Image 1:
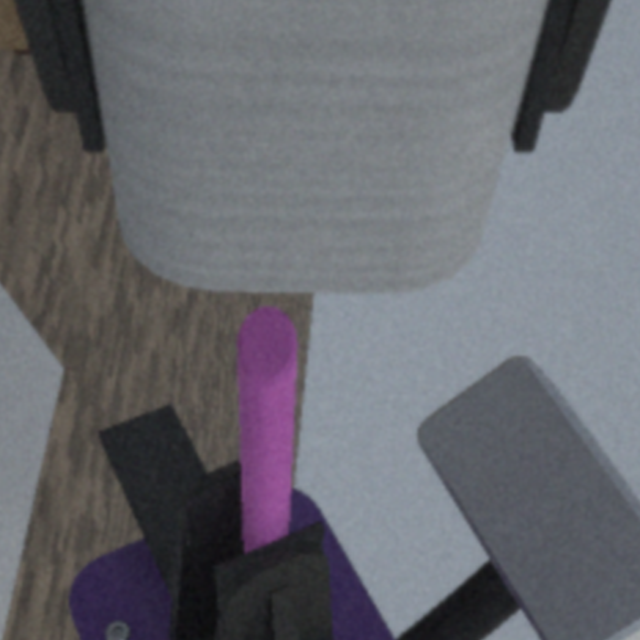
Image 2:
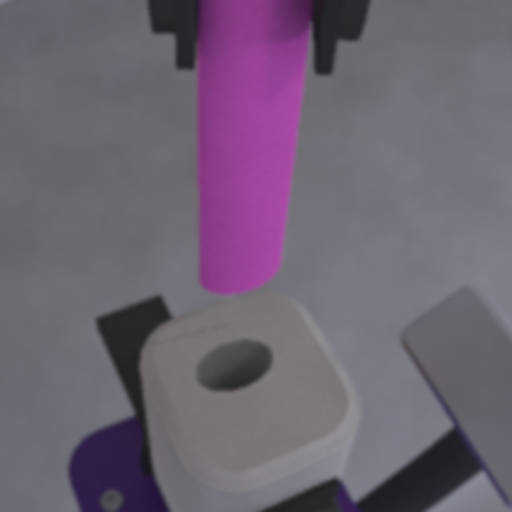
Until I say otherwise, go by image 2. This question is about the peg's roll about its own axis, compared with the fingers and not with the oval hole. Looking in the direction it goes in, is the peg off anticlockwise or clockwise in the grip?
anticlockwise

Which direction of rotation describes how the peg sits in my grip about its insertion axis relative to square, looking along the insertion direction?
Counterclockwise
